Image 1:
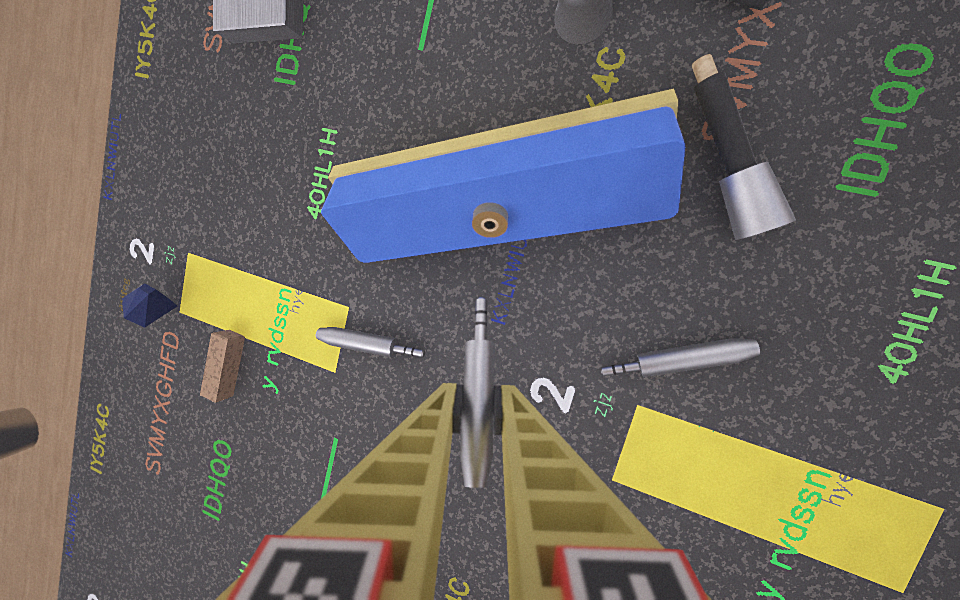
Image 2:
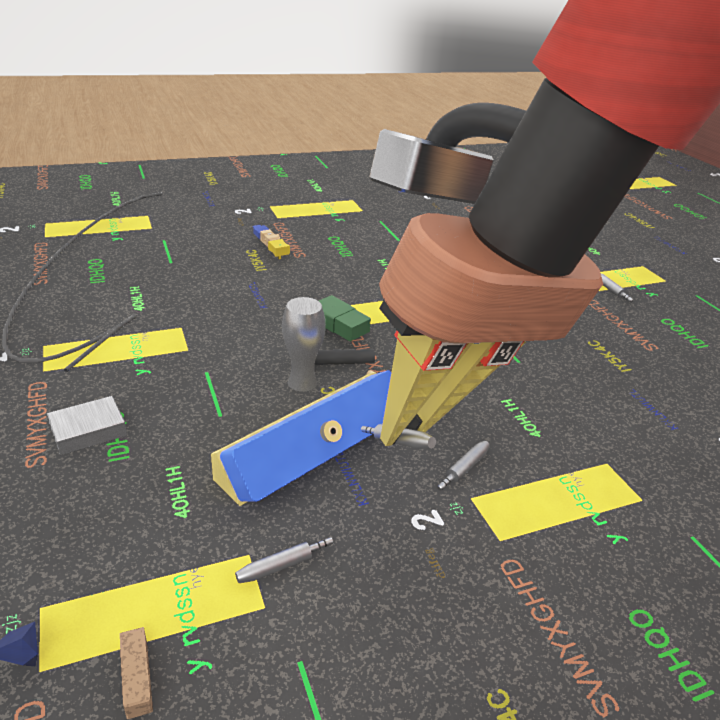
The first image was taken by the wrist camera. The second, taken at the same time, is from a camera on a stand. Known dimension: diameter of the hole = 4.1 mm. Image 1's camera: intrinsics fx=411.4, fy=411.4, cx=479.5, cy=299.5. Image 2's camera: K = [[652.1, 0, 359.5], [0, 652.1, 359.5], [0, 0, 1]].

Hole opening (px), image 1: (489, 225)
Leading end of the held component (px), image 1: (481, 299)
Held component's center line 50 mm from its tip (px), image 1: (475, 479)
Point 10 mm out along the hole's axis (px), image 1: (487, 246)
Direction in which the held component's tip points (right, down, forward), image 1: [0.03, -0.93, 0.37]
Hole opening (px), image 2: (333, 431)
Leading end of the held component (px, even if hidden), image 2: (362, 428)
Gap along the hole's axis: 2.98 cm
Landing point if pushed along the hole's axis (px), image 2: (333, 434)
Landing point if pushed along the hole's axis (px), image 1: (488, 228)

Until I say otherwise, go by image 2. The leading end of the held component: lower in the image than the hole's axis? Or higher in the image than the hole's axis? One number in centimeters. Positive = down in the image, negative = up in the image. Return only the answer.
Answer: 0.18

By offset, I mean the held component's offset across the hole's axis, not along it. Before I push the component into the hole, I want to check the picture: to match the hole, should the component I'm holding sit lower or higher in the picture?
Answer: higher

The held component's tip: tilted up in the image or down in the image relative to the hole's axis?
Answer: Up

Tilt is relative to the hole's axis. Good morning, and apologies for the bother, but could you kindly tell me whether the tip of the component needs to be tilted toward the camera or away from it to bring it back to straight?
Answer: Away

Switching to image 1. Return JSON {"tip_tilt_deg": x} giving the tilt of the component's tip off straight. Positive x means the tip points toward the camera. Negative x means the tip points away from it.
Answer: {"tip_tilt_deg": 13}

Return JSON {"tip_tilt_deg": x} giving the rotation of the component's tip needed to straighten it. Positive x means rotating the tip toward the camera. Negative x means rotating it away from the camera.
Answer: {"tip_tilt_deg": -13}

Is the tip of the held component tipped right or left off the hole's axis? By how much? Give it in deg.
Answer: Left, 4 degrees

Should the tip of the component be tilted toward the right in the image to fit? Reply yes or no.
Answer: yes
